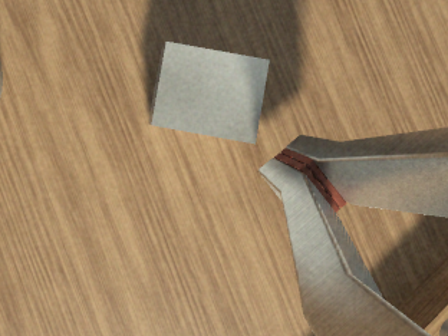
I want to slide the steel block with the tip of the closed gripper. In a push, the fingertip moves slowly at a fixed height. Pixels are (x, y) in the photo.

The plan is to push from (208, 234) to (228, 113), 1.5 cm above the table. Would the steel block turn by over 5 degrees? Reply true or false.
true

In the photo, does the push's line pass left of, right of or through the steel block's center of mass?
Right of it

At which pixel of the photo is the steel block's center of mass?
(205, 93)
